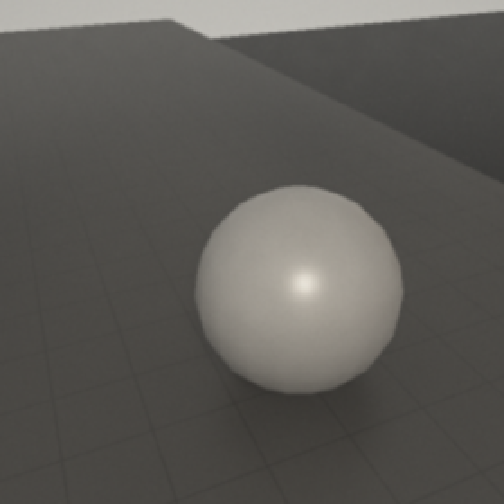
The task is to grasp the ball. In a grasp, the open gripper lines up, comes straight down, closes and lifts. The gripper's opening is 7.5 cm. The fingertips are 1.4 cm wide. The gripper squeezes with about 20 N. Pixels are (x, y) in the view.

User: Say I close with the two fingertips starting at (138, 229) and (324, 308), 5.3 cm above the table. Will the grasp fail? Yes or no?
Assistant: Yes
